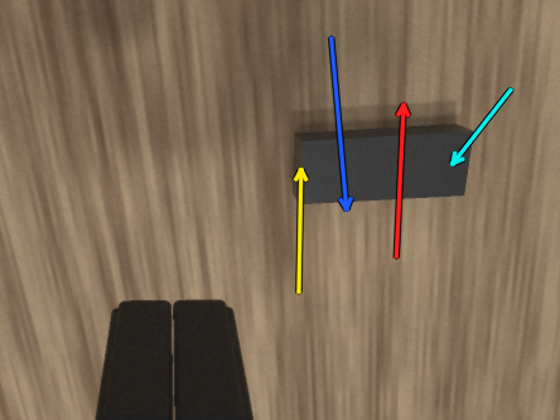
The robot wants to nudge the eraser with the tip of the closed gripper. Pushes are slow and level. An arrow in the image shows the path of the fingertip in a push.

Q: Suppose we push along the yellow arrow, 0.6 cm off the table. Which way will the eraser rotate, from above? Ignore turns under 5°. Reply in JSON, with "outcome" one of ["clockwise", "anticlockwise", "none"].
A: {"outcome": "clockwise"}
